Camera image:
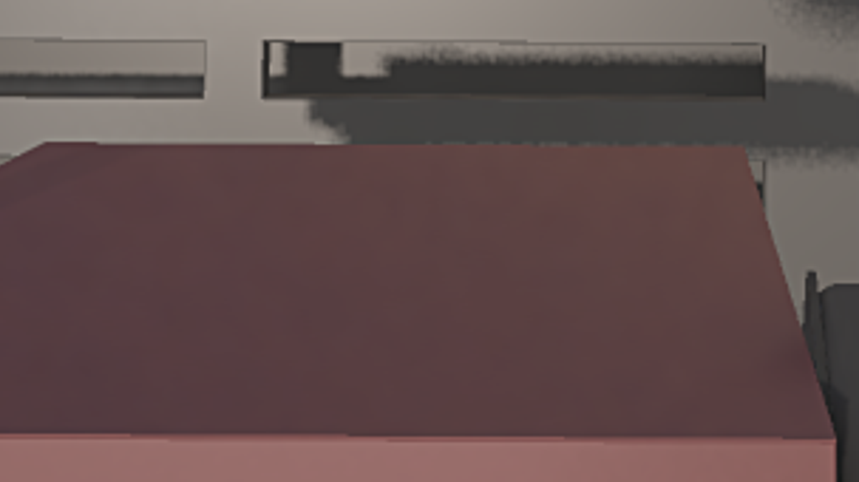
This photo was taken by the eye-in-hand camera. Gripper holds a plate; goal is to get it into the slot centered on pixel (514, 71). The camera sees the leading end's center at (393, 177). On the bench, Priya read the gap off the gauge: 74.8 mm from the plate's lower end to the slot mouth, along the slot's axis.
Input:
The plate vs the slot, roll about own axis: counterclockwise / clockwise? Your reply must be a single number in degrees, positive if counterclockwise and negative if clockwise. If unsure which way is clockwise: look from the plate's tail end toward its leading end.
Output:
0

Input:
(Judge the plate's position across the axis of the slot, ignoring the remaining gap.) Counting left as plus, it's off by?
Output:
6.6 mm

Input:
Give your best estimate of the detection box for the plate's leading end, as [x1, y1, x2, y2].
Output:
[42, 141, 743, 212]

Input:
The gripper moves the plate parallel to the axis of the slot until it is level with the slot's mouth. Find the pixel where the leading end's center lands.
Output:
(465, 72)

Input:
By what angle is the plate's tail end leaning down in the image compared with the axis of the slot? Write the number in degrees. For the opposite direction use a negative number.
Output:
0

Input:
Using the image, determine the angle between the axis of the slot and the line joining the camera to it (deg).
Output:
8 degrees

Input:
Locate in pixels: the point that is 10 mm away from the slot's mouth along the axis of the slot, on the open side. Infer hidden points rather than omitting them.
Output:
(509, 81)

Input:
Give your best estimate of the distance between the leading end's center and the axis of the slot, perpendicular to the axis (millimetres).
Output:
6.6 mm
